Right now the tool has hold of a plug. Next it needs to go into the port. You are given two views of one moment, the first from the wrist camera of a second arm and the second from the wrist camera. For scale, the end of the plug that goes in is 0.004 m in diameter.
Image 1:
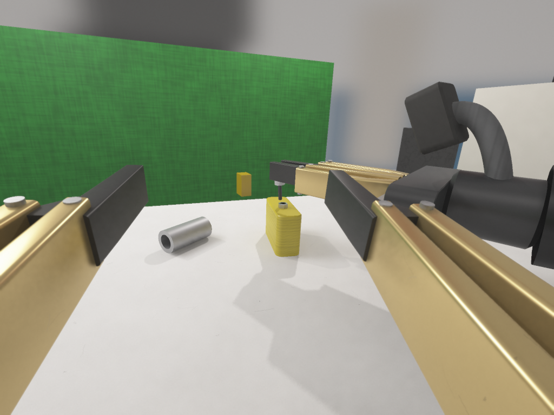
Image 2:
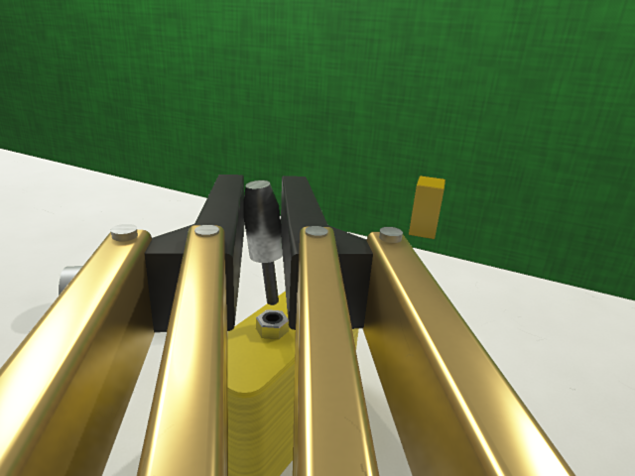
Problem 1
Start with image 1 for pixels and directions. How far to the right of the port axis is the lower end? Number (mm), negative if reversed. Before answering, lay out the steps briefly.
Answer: Lower end at [280, 199], port at [283, 203]
Gap along the axis ≈ 2.9 mm
Pushed straight in, it lands at [280, 202]
Its miss has a component of 2.9 px to the left
Scale that way ≈ 0.93 px/mm
Offset = 2.9 / 0.93 = 3.1 mm
=> -3.1

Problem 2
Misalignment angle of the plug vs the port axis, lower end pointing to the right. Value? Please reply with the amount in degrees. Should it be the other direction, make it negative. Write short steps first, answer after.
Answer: Lower end at [280, 199]
20 mm back along its center line: [279, 182]
If it were straight, that would be at [281, 181]
The difference has a component of 1.4 px to the left
At about 0.95 px/mm, that's 1.4 / 0.95 = 1.5 mm
Its rear end leans asin(1.5 / 20) = 4° that way, so its lower end points to the right
=> 4

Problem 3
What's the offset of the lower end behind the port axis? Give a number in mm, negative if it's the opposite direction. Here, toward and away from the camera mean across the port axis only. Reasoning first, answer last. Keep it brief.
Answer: Image 1: lower end at [280, 199], port at [283, 203]
Image 2: lower end at [273, 302], port at [272, 317]
Let g be the gap along the axis, d the offset away from image 1's camera, and s the offset to the right in image 1
s ≈ -3.2 mm
In image 1 it looks 3.6 mm out along the axis: 0.95 g + 0.3 d = 3.6
In image 2 it looks 0.0 mm across the axis (right is positive): 0.78 d + 0.62 s = 0.0
Solving: g = 3.0 mm, d = 2.5 mm
=> 2.5

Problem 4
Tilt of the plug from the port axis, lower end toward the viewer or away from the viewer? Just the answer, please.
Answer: Away
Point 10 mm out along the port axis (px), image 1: [283, 194]
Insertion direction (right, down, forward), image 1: [-0.03, 0.95, 0.31]
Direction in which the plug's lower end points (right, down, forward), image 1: [0.04, 0.92, 0.40]
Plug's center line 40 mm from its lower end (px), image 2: [258, 186]
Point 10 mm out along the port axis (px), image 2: [273, 291]
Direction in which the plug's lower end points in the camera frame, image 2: [0.06, 0.90, 0.44]
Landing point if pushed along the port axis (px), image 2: [272, 310]

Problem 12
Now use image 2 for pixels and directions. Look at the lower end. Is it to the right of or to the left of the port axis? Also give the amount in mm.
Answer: 0.0 mm
